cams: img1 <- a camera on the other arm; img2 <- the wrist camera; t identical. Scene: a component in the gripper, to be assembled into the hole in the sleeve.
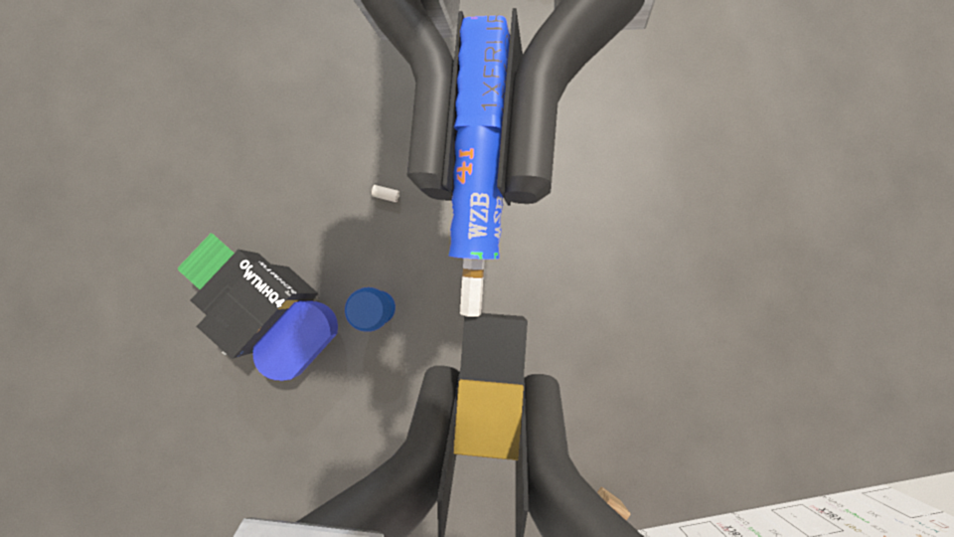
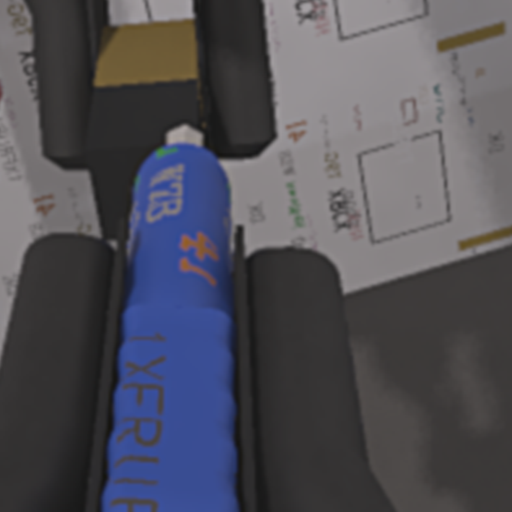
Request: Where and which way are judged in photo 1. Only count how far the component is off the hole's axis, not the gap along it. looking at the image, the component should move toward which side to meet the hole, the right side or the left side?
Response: the right side
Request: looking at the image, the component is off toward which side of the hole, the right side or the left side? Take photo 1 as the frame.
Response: the left side
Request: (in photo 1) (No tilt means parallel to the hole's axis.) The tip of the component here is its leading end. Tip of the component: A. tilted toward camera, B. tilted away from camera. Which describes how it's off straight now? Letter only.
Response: B
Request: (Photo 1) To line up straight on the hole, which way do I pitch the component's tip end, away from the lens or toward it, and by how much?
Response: Toward the lens, 7°
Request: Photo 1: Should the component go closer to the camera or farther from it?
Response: Farther
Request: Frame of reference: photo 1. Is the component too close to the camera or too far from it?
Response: Too close
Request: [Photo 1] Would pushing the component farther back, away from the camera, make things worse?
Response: No
